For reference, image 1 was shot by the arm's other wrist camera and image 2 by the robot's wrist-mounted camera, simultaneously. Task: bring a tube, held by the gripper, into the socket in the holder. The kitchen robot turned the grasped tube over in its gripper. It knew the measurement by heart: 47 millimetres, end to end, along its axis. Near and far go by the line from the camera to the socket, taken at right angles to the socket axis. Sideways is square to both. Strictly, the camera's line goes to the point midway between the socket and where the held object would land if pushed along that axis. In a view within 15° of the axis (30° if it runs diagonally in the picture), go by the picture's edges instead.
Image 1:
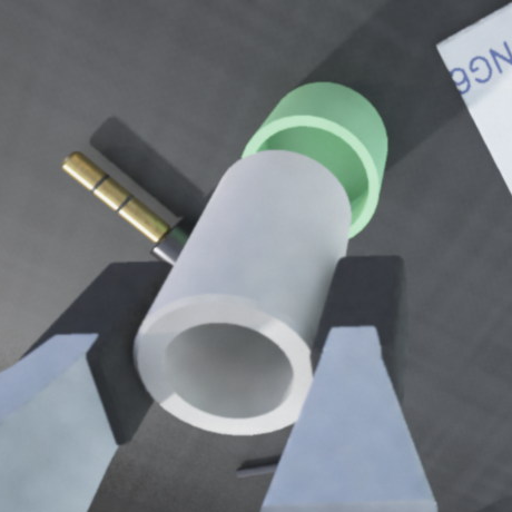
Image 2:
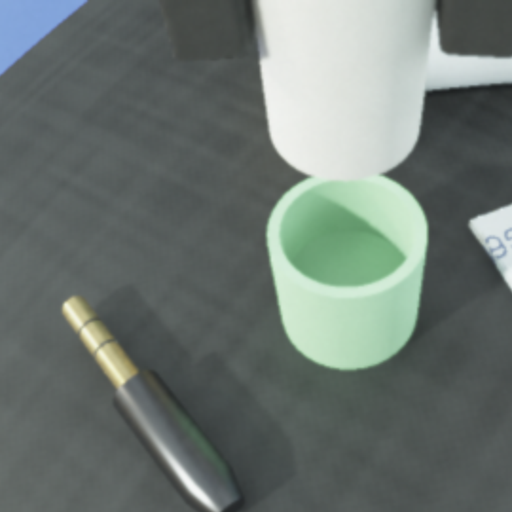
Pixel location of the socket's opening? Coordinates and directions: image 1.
[309, 184]
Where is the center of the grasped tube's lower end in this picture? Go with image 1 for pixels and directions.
[284, 212]
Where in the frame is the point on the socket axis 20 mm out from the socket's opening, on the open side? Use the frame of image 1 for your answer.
[294, 220]
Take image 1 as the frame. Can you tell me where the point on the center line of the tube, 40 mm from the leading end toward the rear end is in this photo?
[240, 342]
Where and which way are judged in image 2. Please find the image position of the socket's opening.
[347, 230]
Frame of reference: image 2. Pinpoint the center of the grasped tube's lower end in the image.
[344, 121]
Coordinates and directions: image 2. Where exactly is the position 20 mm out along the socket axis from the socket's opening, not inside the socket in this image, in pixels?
[345, 163]
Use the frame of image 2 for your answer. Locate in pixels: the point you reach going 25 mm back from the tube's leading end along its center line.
[344, 15]
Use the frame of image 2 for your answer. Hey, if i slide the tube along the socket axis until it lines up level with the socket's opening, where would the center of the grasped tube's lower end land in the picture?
[347, 213]
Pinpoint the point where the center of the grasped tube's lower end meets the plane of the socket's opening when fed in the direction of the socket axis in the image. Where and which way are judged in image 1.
[307, 166]
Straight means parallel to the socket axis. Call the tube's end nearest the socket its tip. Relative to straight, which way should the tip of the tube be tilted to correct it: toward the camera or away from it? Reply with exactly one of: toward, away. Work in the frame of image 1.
away
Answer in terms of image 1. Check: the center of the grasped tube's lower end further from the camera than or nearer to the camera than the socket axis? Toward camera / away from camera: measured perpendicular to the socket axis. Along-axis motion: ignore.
nearer
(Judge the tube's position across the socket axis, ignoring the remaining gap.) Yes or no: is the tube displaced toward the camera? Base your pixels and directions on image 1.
Yes
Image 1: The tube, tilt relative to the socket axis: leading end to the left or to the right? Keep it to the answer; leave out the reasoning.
left
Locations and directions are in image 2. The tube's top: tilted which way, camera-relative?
Toward the camera.
